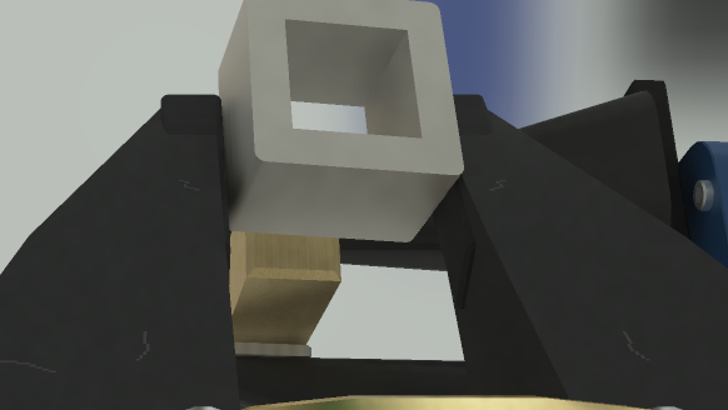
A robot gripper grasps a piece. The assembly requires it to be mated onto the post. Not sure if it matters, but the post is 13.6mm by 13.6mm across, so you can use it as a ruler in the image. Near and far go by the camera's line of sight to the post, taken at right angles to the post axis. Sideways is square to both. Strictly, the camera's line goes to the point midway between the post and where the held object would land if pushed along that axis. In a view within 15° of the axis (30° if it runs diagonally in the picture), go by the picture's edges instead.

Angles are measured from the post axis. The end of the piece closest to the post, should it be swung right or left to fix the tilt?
It should be swung right.
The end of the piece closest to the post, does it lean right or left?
It leans left.
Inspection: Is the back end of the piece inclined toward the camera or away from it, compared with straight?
The back end is inclined 5° away from the camera.
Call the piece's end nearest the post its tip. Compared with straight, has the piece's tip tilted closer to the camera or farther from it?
Closer to the camera.
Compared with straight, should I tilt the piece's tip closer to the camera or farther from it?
Farther from the camera.
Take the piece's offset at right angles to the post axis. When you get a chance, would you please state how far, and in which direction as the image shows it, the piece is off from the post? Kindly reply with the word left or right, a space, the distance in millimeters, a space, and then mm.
left 1.6 mm
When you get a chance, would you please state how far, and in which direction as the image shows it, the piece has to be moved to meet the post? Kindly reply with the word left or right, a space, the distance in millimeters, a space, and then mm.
right 1.6 mm
